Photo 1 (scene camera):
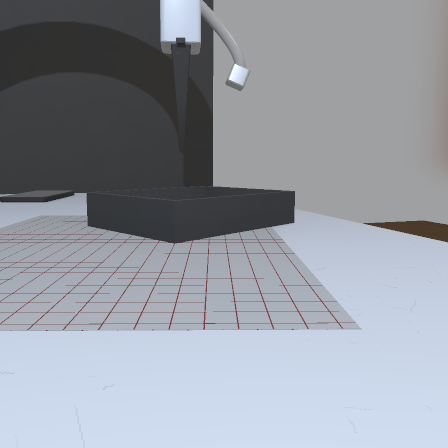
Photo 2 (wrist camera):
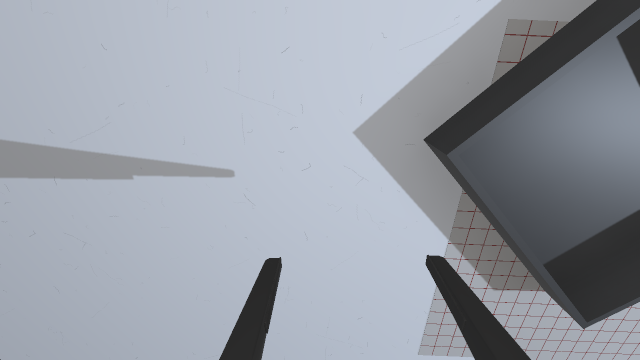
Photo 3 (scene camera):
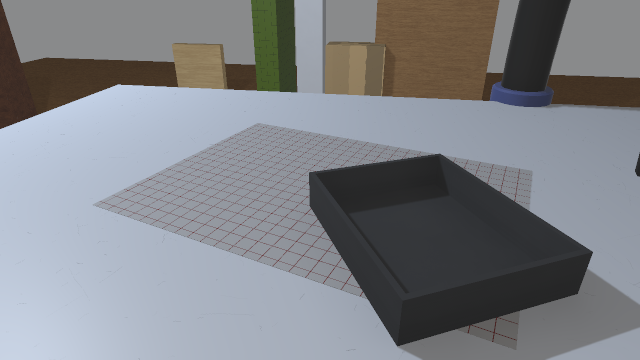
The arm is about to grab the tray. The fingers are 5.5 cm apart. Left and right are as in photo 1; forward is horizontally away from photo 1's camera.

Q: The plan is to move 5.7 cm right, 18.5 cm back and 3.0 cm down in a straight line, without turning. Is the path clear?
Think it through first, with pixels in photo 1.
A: Path of the gripper's tip: (181, 152) to (227, 183)
Height above the table: 7.2 cm to 4.2 cm
Nothing is in the way.
Answer: Yes.
